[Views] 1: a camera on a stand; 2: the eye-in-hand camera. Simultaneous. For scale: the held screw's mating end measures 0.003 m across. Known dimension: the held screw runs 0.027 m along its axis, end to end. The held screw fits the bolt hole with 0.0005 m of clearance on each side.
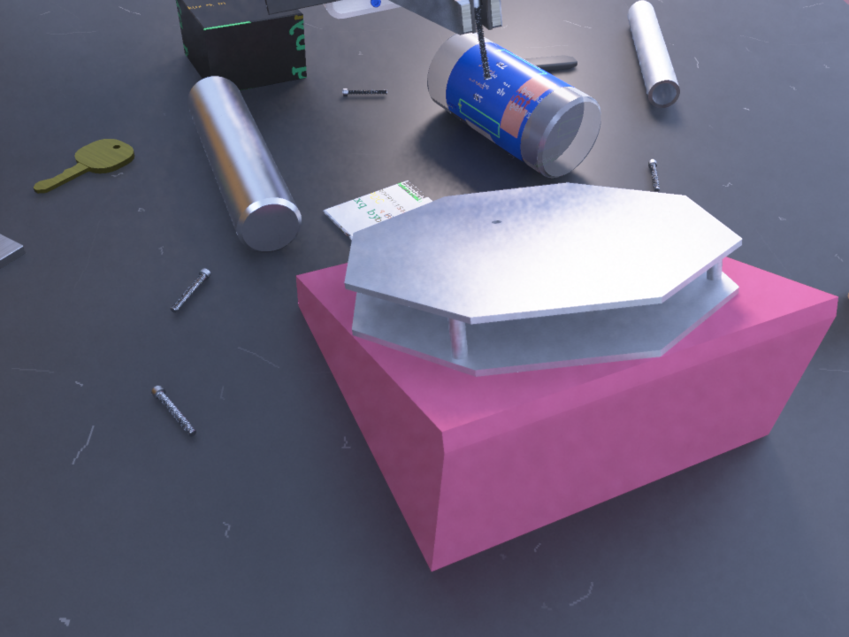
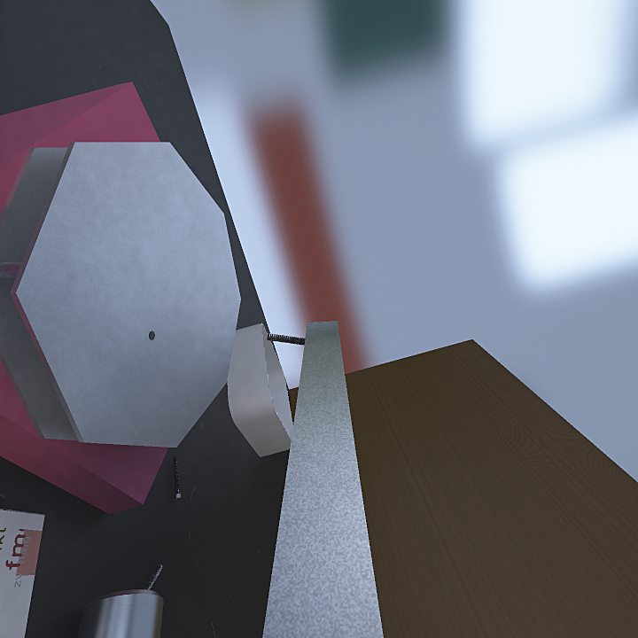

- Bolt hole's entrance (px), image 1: (496, 222)
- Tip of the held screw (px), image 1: (487, 79)
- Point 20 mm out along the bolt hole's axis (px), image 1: (493, 170)
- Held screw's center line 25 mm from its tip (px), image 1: (475, 5)
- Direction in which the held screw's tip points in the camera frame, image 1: [0.19, 0.92, 0.33]
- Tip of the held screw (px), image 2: (267, 336)
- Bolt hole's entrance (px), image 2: (151, 335)
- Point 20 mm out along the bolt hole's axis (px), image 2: (193, 336)
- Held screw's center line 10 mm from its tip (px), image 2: (291, 339)
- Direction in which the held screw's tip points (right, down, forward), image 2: [-0.96, -0.11, 0.27]
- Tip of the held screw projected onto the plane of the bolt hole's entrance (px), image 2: (150, 334)
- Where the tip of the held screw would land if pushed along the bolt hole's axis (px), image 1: (497, 221)

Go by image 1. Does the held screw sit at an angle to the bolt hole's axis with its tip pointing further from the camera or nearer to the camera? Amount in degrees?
Nearer, 4°

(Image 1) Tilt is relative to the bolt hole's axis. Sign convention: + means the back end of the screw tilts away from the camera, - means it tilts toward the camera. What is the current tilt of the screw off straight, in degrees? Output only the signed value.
+4

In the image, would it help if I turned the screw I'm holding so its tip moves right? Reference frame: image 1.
No

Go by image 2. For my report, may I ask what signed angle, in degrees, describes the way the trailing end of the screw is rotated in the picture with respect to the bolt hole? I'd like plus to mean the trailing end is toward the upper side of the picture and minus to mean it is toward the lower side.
-6°

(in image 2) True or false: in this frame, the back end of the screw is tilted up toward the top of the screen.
False
